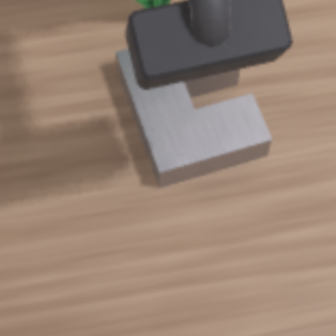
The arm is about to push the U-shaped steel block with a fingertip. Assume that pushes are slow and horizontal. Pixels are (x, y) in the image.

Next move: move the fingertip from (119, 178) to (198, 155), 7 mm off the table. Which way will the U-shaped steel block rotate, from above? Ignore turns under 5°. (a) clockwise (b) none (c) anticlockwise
c

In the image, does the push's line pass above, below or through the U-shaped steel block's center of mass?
Below it

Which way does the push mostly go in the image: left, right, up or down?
right
